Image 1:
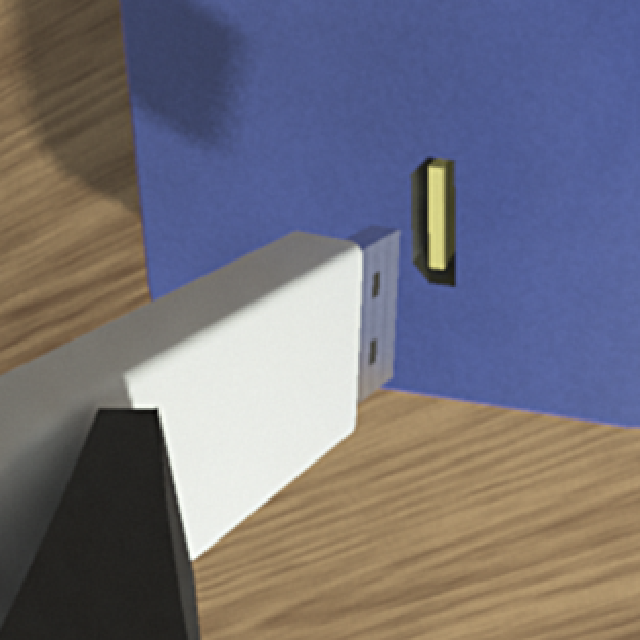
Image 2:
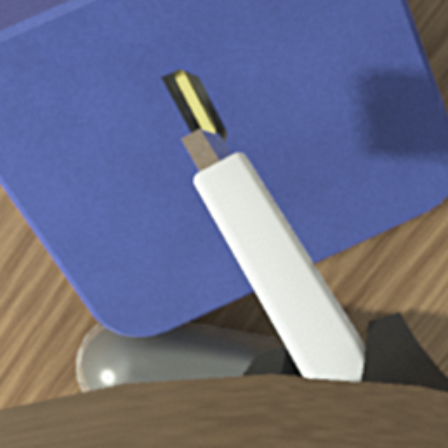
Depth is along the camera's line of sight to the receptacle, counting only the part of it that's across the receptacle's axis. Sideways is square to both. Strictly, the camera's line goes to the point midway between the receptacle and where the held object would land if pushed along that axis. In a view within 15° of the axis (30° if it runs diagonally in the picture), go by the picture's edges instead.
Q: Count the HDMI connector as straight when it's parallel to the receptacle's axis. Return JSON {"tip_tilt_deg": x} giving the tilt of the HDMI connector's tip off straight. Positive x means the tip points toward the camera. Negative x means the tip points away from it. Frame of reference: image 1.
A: {"tip_tilt_deg": -4.5}
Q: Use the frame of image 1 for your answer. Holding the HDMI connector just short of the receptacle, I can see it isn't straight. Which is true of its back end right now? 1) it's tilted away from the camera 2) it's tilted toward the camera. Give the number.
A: 2
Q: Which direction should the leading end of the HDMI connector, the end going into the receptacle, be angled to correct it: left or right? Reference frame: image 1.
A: left
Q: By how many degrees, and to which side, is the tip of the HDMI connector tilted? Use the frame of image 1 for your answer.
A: 10.9° to the right
